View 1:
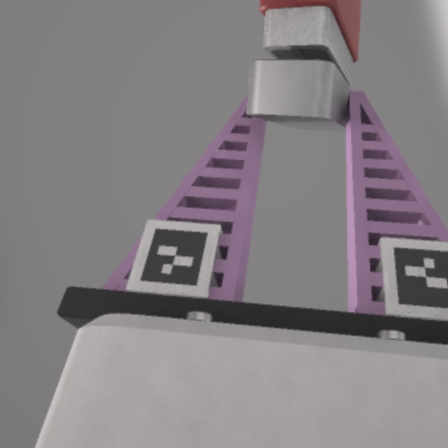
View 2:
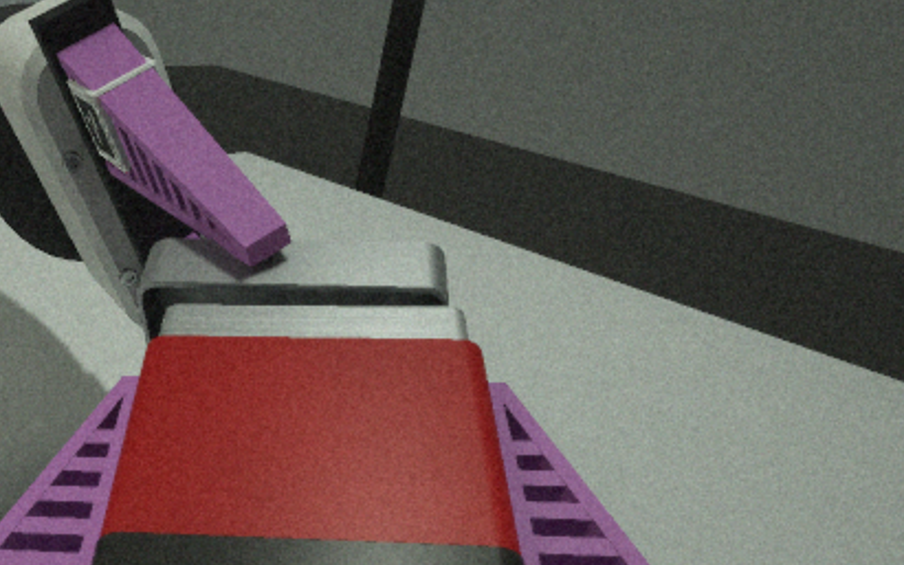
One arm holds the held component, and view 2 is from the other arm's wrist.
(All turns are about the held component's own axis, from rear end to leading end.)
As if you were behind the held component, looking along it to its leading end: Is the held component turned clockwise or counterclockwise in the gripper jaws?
Counterclockwise
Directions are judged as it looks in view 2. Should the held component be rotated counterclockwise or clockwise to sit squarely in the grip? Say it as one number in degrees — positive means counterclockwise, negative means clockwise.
13
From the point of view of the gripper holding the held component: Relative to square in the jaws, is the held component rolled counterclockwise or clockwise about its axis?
Counterclockwise
